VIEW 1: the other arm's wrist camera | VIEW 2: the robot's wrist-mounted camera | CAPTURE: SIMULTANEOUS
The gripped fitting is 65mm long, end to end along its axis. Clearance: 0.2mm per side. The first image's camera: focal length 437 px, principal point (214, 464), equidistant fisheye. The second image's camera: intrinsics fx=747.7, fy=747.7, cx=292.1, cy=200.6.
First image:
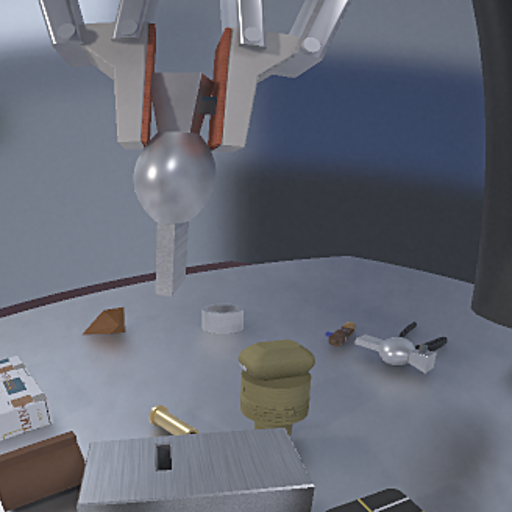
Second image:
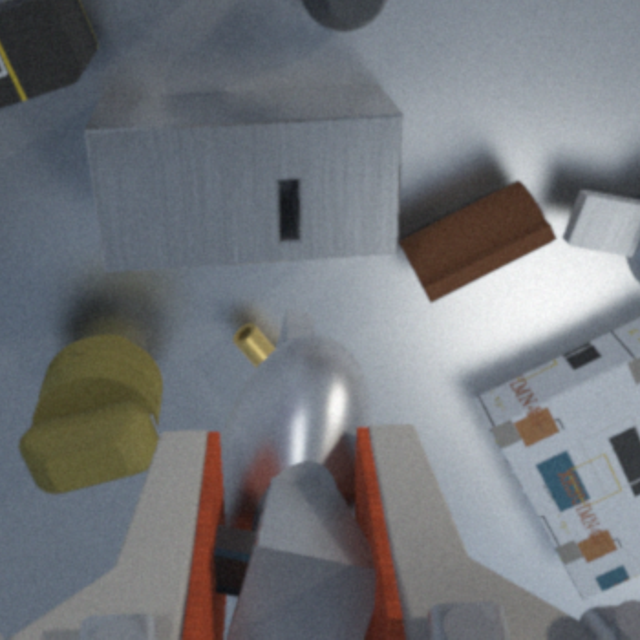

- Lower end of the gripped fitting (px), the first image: (171, 287)
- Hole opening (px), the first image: (163, 455)
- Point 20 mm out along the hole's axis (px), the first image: (159, 408)
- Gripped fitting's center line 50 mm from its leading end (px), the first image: (179, 127)
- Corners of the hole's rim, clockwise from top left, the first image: (156, 444), (170, 443), (172, 468), (156, 470)
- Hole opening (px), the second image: (289, 211)
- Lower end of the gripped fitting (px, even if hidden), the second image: (288, 350)
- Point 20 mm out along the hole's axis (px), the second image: (297, 245)
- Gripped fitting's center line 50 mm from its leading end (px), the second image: (294, 532)
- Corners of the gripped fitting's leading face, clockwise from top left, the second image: (286, 308), (311, 314), (289, 390), (265, 385)
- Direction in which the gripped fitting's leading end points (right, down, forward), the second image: [-0.02, -0.27, 0.96]
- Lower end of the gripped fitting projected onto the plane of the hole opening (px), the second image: (265, 214)
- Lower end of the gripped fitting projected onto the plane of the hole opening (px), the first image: (180, 454)
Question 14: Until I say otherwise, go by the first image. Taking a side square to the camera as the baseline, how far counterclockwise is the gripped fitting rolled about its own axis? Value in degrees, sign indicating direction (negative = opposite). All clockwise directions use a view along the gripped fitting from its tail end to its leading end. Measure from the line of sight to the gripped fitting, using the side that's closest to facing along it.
-14
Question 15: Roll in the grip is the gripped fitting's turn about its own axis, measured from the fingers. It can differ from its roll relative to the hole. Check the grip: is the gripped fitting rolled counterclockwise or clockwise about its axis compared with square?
Clockwise
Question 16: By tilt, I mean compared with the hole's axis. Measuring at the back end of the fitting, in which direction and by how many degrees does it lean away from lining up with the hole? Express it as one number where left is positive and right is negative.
-4°
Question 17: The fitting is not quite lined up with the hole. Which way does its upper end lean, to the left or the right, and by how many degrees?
To the right, 4°
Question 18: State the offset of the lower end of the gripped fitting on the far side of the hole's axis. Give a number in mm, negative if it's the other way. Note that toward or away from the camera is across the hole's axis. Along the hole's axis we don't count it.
+0.2
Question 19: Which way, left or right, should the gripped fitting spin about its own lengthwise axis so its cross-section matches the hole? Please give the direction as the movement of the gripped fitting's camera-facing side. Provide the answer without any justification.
Right
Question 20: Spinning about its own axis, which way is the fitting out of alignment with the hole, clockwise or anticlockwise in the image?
It's out clockwise.
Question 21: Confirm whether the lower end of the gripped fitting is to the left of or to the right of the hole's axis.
Right
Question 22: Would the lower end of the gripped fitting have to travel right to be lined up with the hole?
No
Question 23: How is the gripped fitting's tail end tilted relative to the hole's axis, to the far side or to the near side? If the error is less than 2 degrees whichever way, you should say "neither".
Near side
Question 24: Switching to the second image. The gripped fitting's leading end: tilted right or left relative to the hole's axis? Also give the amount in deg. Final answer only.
Right, 3 degrees
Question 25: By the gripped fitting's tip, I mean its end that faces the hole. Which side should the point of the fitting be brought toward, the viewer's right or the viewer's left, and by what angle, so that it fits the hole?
The viewer's left, 3°
